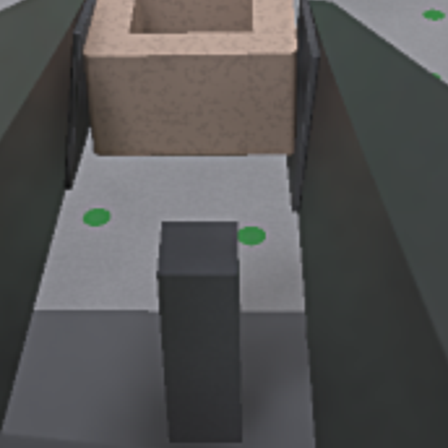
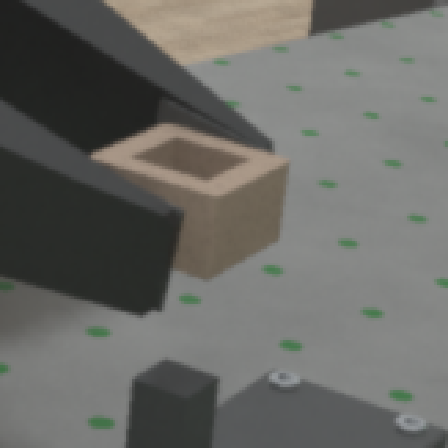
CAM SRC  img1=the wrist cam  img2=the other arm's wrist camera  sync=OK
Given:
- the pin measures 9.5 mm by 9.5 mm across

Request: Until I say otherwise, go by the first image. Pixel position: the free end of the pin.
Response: [198, 247]

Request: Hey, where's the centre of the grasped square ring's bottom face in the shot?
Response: [197, 100]

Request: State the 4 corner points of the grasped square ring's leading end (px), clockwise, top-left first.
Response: [113, 53], [289, 50], [297, 157], [92, 158]

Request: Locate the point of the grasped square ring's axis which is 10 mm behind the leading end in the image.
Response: [193, 21]

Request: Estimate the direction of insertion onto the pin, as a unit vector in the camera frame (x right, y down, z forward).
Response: [0.05, 0.89, 0.46]

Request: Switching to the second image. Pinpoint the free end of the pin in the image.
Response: [176, 377]

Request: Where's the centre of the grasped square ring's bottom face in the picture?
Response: [182, 240]

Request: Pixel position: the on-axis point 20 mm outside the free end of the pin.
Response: [190, 251]

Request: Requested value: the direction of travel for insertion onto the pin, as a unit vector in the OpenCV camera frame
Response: [-0.11, 0.88, 0.46]

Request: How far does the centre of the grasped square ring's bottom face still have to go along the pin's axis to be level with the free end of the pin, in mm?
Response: 21.6 mm

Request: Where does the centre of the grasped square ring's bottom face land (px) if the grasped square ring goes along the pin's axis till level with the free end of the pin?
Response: [167, 377]

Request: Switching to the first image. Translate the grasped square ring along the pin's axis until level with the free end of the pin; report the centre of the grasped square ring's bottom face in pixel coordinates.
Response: [204, 252]

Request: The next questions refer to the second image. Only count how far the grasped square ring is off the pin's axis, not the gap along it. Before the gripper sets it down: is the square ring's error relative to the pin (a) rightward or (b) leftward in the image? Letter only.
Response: b

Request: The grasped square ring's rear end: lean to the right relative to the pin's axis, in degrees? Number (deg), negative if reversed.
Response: 0

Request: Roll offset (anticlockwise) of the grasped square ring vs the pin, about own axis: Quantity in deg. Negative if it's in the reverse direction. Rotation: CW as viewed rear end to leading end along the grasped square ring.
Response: 0

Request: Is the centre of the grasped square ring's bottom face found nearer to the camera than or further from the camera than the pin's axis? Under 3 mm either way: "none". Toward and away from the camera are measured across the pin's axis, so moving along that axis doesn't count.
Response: none

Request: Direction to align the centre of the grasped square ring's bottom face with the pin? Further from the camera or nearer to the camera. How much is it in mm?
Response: Further, 0.2 mm

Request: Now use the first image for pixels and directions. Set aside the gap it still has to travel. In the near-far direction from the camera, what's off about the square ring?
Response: It's too near the camera.
